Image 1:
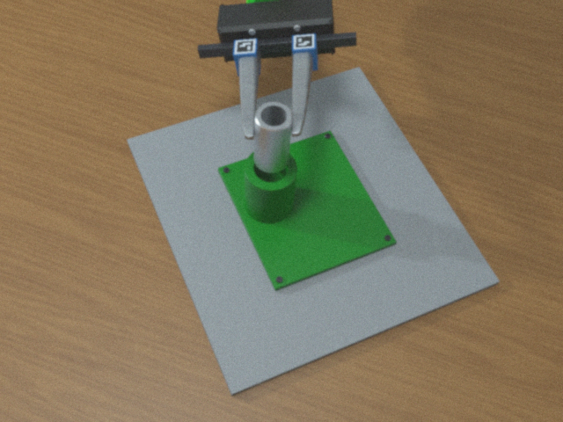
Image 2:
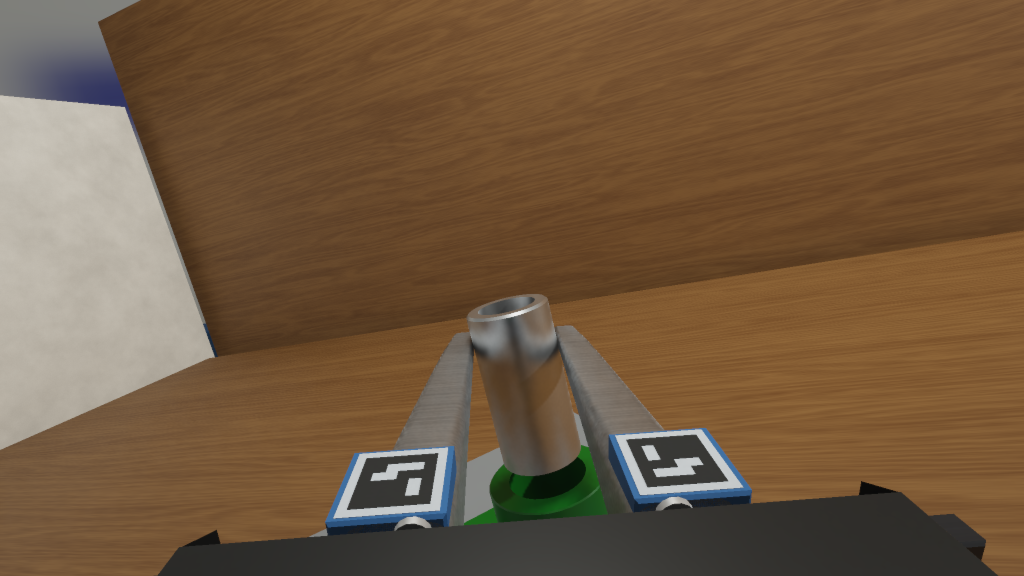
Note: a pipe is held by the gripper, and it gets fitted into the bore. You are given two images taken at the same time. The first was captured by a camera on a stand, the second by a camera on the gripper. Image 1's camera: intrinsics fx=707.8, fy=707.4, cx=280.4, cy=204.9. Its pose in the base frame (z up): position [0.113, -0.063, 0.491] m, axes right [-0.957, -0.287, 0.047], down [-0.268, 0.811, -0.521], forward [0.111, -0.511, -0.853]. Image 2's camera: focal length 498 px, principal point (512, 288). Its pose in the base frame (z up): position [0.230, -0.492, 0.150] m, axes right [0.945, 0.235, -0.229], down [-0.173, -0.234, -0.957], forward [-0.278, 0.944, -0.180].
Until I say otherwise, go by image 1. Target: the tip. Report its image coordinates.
(271, 158)

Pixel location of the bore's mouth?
(270, 167)

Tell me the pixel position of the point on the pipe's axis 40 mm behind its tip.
(273, 124)

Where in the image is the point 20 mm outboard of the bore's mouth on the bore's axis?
(271, 152)

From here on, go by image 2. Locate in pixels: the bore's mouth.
(547, 474)

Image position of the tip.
(541, 452)

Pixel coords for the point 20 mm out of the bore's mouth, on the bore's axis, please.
(533, 418)

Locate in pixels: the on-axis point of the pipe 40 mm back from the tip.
(513, 335)

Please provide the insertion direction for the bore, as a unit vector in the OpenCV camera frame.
[0.23, 0.96, 0.18]

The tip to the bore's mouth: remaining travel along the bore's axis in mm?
9.1 mm

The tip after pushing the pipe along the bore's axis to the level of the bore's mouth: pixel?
(548, 477)

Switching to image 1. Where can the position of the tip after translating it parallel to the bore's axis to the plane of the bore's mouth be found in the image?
(270, 165)

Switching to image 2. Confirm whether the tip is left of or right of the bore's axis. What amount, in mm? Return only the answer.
0.0 mm

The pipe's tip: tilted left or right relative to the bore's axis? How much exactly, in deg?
0°
